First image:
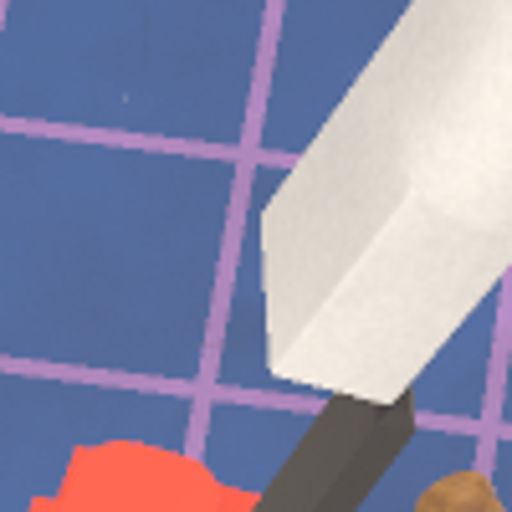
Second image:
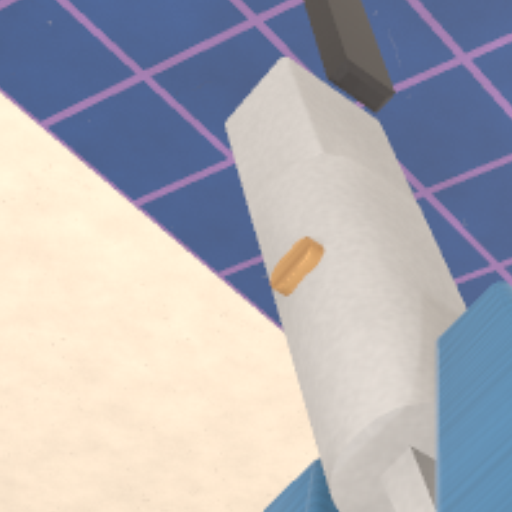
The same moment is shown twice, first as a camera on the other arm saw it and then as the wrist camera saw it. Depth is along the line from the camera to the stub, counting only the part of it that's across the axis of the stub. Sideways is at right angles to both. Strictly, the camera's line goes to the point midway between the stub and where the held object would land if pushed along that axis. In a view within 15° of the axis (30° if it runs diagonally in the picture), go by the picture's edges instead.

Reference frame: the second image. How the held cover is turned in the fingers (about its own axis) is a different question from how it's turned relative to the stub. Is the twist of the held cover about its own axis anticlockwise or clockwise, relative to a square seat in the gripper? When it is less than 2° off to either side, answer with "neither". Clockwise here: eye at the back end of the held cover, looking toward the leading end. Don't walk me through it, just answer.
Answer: neither
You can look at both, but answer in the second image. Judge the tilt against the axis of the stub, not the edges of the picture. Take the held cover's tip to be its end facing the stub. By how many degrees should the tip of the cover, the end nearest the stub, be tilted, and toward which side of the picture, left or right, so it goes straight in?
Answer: 3° to the right
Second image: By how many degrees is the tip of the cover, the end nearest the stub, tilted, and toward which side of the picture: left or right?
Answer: 3° to the left
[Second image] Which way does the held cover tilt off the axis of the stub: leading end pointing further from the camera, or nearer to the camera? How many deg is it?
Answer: further, 2°
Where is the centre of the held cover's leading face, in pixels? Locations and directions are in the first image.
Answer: [325, 310]
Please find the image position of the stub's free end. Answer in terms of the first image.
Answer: [398, 379]
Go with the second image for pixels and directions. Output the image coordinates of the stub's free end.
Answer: [363, 90]
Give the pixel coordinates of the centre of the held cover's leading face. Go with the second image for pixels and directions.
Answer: [303, 123]
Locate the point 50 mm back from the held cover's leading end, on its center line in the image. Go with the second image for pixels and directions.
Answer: [407, 400]
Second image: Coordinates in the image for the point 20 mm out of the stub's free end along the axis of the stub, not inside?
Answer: [395, 187]
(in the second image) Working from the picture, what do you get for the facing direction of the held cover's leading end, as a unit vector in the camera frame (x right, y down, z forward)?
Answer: [-0.24, -0.48, 0.84]
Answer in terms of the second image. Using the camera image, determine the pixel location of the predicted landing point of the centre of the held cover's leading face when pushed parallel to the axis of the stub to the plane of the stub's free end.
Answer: [301, 115]
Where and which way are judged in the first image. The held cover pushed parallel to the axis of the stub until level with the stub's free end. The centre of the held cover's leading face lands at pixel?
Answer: [316, 324]
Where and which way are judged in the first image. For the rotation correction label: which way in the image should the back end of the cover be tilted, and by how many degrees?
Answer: Left, 3°
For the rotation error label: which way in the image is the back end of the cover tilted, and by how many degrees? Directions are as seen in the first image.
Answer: Right, 3°
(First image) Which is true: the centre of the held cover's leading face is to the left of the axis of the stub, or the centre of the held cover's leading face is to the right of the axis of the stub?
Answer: left
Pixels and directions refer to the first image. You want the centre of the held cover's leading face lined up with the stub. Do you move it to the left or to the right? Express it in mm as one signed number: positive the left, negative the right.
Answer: -7.4
